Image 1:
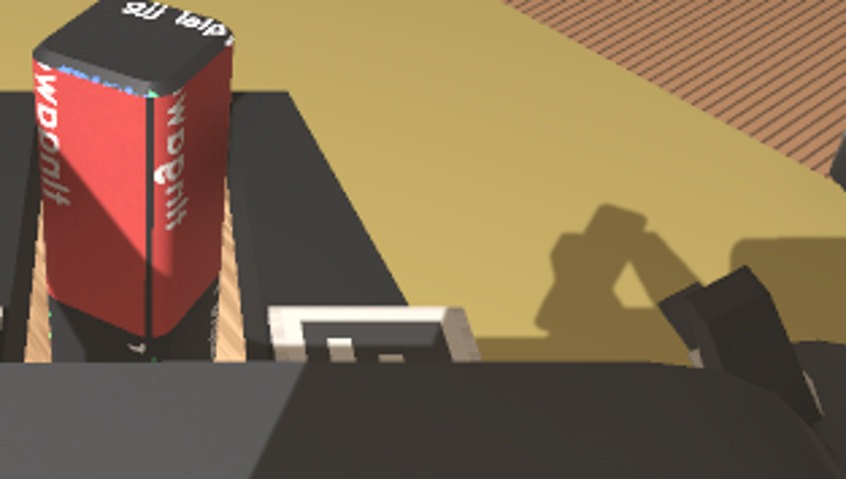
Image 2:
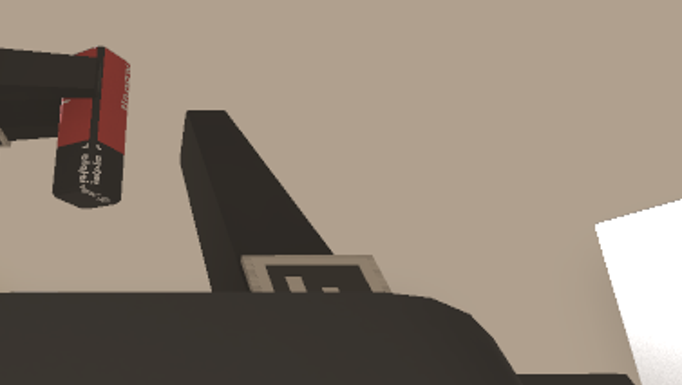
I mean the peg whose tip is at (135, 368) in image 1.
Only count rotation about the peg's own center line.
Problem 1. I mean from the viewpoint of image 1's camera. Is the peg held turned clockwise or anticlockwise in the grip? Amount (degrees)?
clockwise, 32°

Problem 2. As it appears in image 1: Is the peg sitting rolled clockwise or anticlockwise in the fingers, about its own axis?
clockwise

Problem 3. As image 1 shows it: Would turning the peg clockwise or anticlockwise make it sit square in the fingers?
anticlockwise

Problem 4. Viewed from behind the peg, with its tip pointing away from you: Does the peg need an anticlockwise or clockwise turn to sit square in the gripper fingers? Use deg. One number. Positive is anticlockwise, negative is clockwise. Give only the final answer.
32
